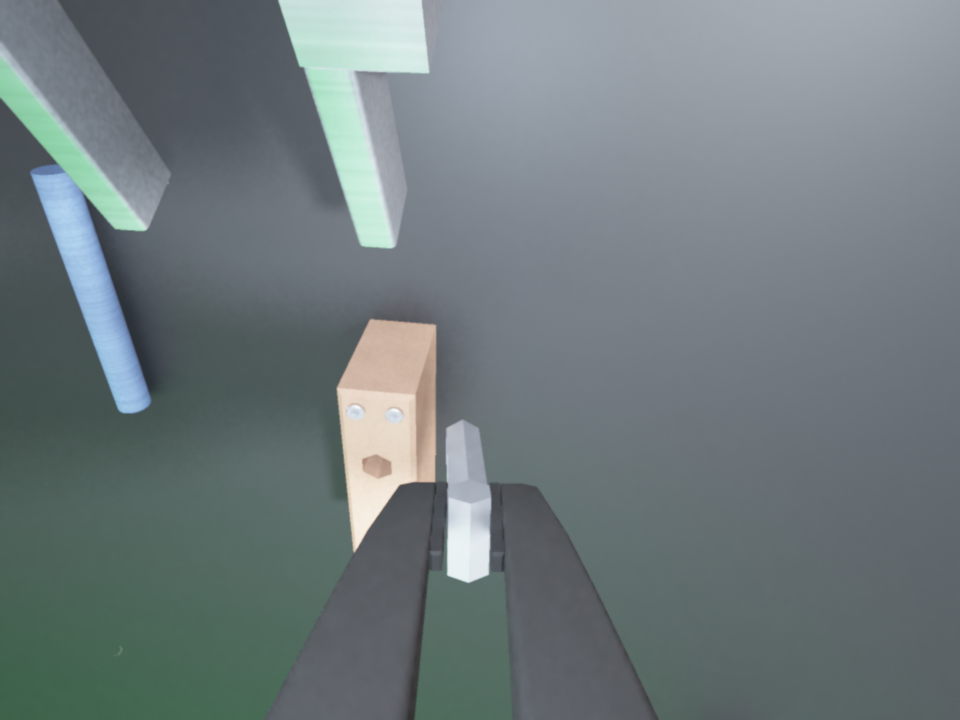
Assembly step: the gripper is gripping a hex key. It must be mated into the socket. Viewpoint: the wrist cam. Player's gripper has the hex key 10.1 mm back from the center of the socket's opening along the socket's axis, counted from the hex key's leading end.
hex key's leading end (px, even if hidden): (462,435)
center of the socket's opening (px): (377,466)
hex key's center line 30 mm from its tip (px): (468,501)
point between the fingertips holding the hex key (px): (468,489)
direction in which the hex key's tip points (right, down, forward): [-0.06, -0.29, 0.96]
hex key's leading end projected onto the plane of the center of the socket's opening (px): (466,409)

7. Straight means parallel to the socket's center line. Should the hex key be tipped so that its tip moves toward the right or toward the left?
Its tip should move toward the right.

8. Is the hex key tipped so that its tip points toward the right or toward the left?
Its tip points toward the left.

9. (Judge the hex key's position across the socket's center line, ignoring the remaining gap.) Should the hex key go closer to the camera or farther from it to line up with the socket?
Farther

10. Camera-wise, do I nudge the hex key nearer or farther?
farther

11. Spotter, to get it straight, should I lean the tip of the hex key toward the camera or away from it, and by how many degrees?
Toward the camera, 18°

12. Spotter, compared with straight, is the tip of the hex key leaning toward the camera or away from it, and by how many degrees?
Away from the camera, 18°
